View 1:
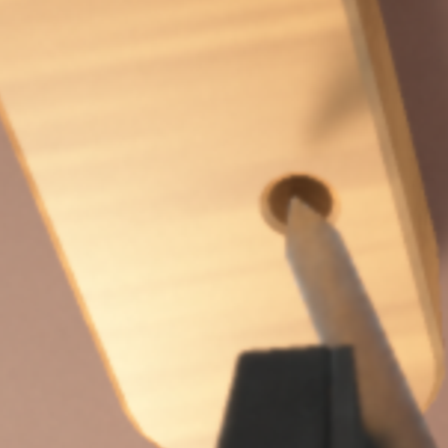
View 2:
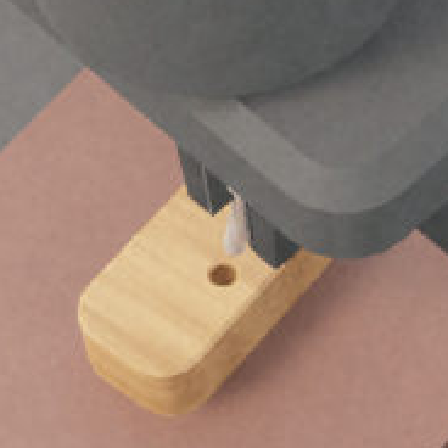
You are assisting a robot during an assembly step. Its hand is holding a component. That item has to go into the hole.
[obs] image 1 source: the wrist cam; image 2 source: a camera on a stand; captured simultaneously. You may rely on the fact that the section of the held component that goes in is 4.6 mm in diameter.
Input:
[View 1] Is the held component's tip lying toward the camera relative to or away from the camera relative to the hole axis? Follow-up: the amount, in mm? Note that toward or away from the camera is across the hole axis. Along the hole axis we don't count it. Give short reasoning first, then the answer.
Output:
View 1: leading end at [294, 201], hole at [300, 206]
View 2: leading end at [232, 256], hole at [223, 273]
Let g be the gap along the axis, d the offset away from view 1's camera, and s the offset to the right in view 1
s ≈ -0.5 mm
In view 1 it looks -0.4 mm out along the axis: 0.54 g + 0.84 d = -0.4
In view 2 it looks 3.2 mm out along the axis: 0.52 g - 0.37 d - 0.77 s = 3.2
Solving: g = 3.5 mm, d = -2.7 mm
So: Toward, 2.7 mm
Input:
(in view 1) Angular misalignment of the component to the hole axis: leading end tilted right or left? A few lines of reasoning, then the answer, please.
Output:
Leading end at [294, 201]
30 mm back along its center line: [391, 429]
If it were straight, that would be at [276, 442]
The difference has a component of 114.1 px right
At about 15.25 px/mm, that's 114.1 / 15.25 = 7.5 mm
Its tail end leans asin(7.5 / 30) = 14° that way, so its leading end points left
So: Left
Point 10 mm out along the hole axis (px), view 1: [295, 273]
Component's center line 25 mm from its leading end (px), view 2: [242, 212]
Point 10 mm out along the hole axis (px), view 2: [219, 248]
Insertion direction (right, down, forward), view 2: [-0.01, 0.47, 0.88]
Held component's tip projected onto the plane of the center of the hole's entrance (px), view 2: [233, 265]
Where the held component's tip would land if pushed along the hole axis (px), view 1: [296, 178]
